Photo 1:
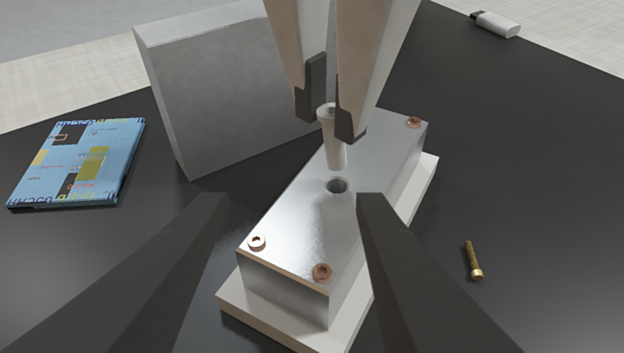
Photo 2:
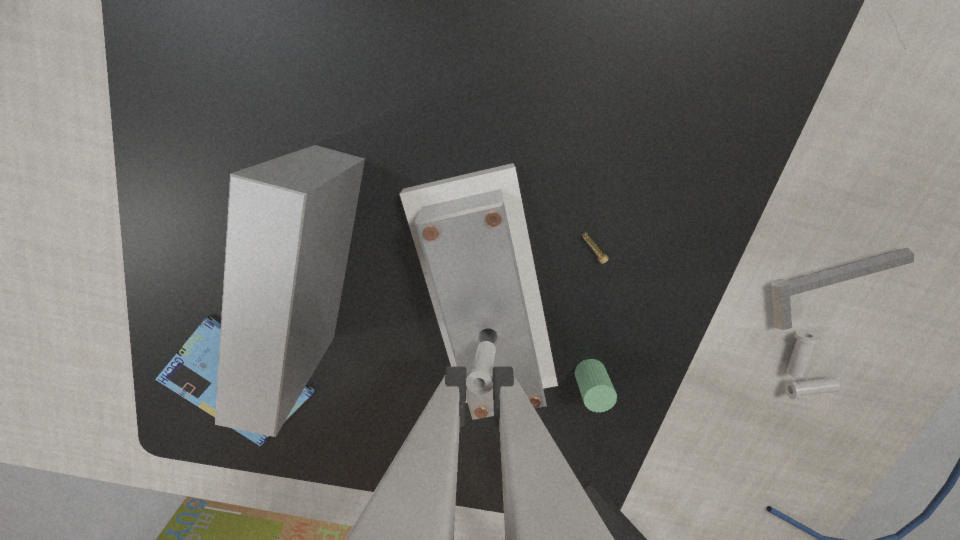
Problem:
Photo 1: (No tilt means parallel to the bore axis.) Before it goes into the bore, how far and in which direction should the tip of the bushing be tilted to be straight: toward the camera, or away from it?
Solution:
4° away from the camera
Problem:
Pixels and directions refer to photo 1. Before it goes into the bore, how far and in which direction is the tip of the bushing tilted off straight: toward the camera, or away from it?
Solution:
4° toward the camera
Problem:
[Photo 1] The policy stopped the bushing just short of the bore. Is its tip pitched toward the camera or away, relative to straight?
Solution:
Its tip is pitched toward the camera.
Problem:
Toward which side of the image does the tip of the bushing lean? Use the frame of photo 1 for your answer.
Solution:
Right
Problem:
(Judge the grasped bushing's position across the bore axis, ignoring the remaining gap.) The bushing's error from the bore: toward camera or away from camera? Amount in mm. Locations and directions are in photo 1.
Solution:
Away from camera, 0.7 mm.
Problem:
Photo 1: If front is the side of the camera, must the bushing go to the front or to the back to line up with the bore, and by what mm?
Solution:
To the front, 0.7 mm.
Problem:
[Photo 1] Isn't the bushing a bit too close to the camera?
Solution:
No
